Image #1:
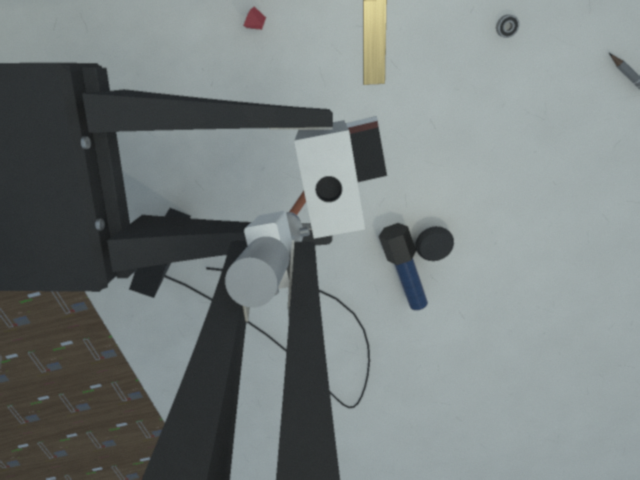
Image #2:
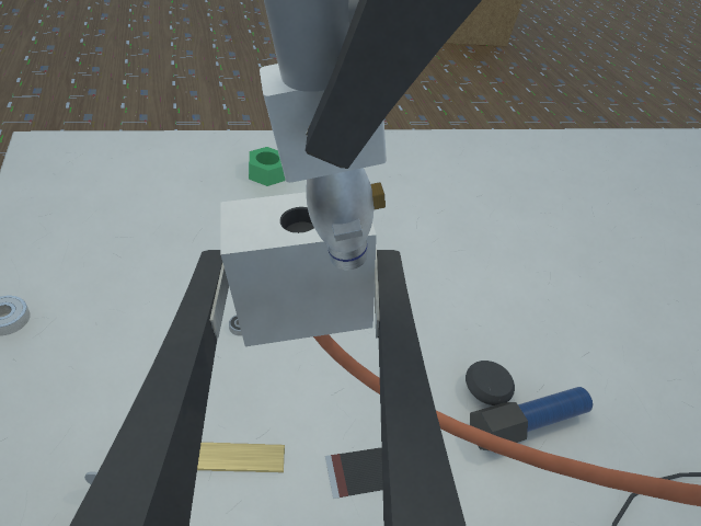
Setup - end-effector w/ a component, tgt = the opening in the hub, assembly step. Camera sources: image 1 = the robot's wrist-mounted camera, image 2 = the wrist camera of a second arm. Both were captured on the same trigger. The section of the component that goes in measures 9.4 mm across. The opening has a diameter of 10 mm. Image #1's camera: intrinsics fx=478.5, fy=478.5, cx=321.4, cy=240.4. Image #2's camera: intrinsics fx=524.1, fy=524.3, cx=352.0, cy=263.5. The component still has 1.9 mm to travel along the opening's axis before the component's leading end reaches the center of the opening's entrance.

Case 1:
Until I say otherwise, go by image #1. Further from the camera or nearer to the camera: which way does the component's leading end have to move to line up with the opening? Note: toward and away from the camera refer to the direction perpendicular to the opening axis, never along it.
Nearer
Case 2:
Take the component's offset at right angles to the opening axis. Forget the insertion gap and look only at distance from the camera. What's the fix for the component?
Move it toward the camera.
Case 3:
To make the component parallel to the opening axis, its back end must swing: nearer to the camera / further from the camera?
Further
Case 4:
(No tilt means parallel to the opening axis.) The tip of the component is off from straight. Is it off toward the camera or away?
away
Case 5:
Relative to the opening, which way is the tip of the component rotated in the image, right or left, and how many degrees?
Right, 4 degrees
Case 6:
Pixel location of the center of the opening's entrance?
[328, 189]
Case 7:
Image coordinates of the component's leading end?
[289, 223]
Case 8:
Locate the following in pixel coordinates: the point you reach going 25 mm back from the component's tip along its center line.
[279, 238]
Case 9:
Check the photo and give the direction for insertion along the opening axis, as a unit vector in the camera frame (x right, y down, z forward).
[0.00, -0.34, 0.94]
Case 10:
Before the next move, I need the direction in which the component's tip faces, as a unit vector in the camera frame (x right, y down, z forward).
[0.07, -0.24, 0.97]
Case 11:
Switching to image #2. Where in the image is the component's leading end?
[349, 255]
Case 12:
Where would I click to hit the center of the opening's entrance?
[299, 219]
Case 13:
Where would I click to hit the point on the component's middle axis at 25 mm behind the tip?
[336, 177]
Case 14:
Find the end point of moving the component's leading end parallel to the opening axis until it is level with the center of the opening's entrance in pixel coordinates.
[349, 261]
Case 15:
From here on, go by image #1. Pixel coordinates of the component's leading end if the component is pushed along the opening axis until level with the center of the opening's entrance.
[289, 222]
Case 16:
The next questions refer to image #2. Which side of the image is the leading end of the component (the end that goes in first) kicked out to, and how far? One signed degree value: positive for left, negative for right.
-6°
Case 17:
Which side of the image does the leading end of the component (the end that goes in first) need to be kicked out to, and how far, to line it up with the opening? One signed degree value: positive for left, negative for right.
6°
